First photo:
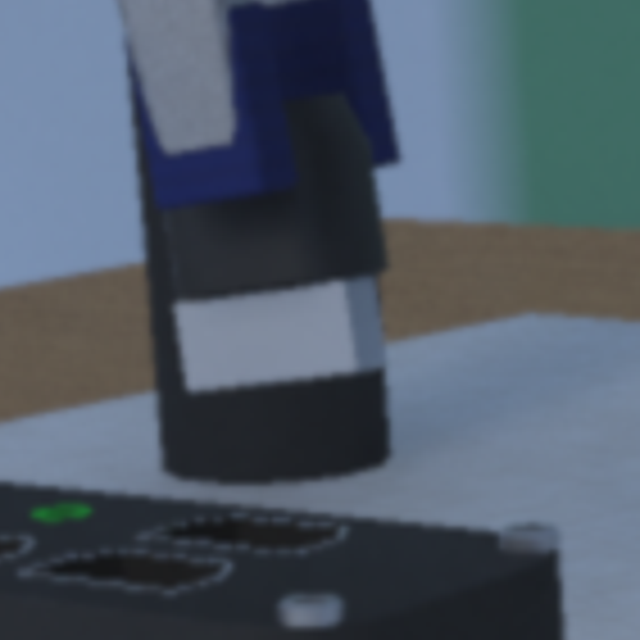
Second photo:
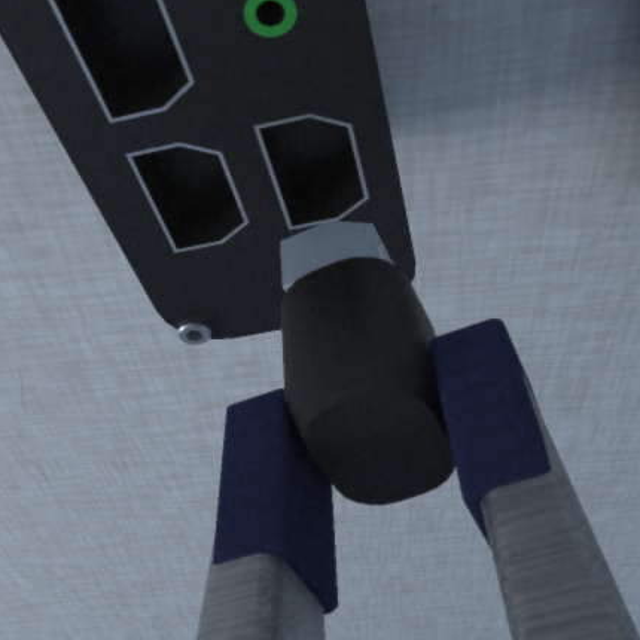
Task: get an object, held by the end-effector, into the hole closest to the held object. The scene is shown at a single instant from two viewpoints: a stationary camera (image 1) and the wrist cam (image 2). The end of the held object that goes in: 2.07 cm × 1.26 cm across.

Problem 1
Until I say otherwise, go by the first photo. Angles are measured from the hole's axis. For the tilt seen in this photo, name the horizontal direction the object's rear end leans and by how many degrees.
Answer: Left, 5°
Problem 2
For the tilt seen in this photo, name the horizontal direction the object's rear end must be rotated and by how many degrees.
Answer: Right, 5°
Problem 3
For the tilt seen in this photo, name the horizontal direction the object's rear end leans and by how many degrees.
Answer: Left, 5°
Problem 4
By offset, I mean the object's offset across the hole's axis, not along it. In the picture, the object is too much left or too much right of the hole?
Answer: Too much right
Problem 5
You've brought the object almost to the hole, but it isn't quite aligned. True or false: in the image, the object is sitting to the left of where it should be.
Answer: False
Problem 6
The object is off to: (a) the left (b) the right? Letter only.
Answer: b
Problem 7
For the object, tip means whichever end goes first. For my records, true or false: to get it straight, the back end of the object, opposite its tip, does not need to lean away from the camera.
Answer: True
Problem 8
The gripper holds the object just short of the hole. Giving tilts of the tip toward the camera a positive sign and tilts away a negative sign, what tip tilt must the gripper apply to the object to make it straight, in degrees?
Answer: -7°
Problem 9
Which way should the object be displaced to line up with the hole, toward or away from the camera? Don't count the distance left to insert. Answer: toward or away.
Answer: away
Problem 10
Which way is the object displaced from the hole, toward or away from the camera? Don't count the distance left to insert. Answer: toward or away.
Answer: toward
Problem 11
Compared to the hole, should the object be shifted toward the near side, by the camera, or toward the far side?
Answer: Toward the far side, 1 mm.
